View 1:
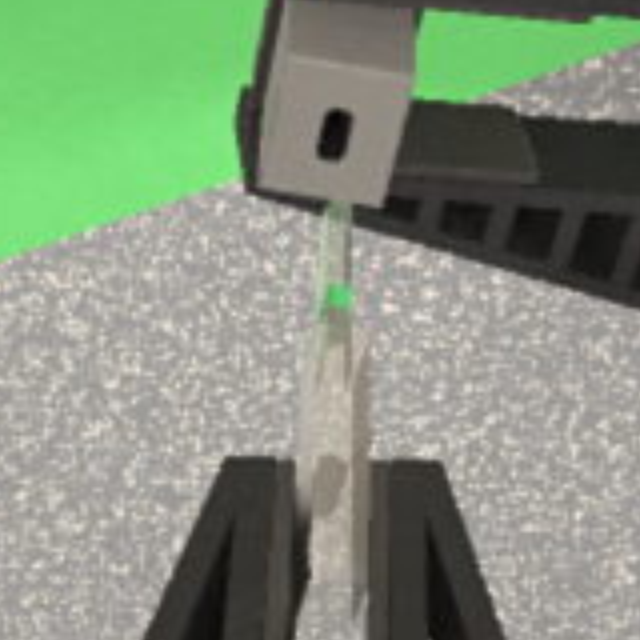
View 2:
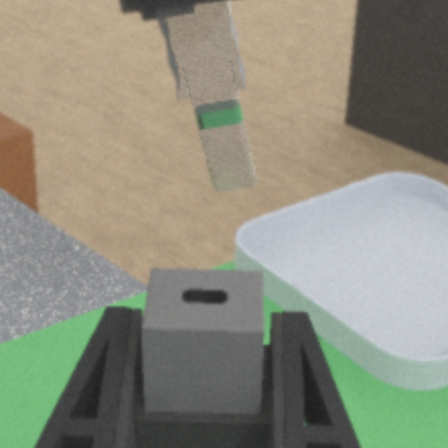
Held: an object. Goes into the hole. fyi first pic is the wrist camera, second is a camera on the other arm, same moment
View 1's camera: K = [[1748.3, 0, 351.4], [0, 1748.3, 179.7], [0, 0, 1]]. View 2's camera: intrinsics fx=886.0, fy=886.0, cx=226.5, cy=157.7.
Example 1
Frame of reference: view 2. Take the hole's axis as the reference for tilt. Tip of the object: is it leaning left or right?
Right.

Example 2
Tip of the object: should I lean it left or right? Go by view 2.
Left.

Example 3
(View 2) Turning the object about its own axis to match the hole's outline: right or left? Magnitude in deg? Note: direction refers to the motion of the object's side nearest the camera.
1° left

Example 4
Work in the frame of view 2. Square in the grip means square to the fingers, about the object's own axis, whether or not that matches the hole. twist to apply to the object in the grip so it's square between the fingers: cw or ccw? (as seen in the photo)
ccw

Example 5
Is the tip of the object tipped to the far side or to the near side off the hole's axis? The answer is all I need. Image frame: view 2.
Far side
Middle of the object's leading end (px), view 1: [336, 218]
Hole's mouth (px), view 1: [334, 135]
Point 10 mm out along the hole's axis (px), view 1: [333, 196]
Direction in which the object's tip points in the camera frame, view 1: [0.00, -0.75, 0.66]
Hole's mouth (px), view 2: [205, 296]
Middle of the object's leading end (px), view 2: [235, 184]
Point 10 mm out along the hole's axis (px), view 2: [205, 237]
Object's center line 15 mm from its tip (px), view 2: [211, 83]
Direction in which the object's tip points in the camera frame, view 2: [0.19, 0.82, 0.54]
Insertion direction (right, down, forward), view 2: [-0.02, 0.86, 0.51]
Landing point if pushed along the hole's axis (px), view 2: [232, 295]
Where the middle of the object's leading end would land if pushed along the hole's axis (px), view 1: [339, 103]
